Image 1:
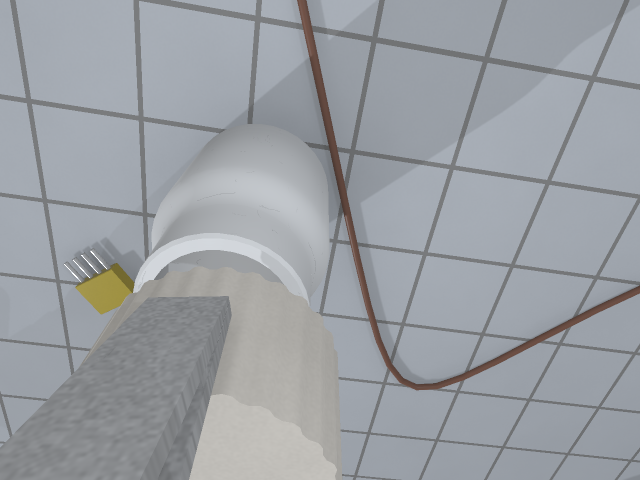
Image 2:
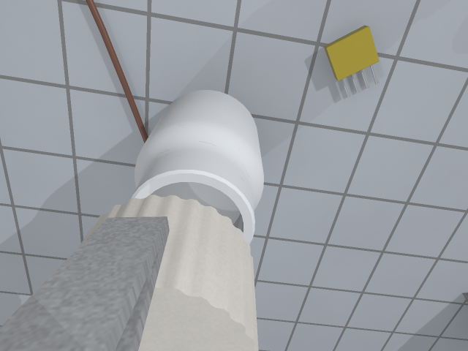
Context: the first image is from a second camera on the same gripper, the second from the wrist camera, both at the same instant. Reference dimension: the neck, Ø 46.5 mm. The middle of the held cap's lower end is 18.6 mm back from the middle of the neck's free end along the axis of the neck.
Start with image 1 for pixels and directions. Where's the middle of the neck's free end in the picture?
[221, 312]
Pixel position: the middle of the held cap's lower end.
[224, 362]
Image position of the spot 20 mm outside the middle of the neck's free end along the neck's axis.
[204, 367]
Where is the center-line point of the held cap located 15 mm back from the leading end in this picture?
[209, 416]
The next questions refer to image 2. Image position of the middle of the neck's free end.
[190, 227]
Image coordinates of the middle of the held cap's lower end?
[170, 264]
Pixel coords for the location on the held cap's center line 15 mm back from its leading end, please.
[160, 304]
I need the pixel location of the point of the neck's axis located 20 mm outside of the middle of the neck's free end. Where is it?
[182, 267]
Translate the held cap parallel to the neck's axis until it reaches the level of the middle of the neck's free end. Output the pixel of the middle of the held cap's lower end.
[179, 227]
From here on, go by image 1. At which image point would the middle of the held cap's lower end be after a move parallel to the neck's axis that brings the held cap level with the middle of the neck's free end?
[237, 311]
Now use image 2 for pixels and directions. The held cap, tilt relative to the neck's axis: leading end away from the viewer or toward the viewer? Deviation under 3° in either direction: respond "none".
none
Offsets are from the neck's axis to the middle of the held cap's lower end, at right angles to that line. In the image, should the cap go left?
No
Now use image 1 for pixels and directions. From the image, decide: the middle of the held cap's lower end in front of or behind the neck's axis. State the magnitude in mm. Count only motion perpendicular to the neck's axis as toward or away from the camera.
2 mm in front
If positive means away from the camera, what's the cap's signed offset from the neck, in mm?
-2 mm
